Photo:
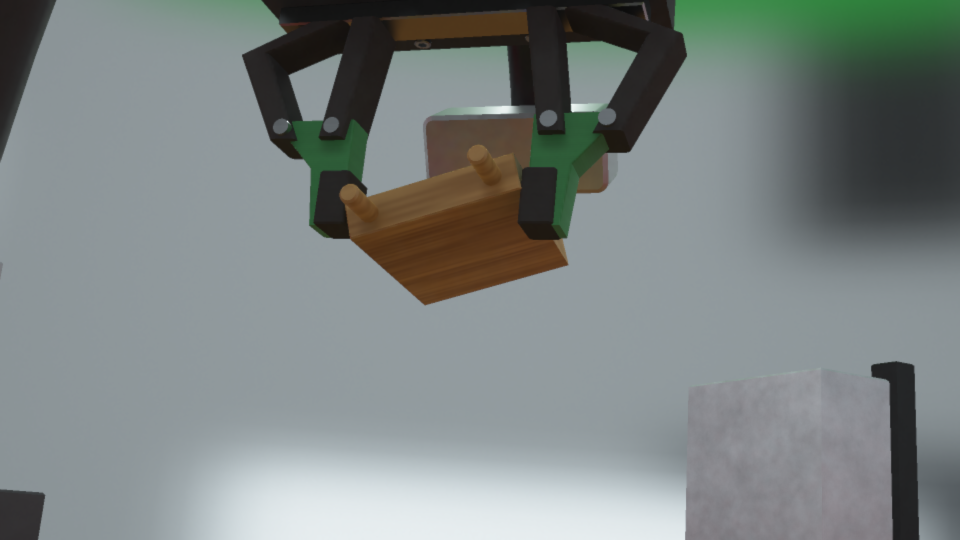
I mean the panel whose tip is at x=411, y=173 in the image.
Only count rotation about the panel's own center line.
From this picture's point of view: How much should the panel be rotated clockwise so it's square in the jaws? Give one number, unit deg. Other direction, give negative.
17

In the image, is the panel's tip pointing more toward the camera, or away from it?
toward
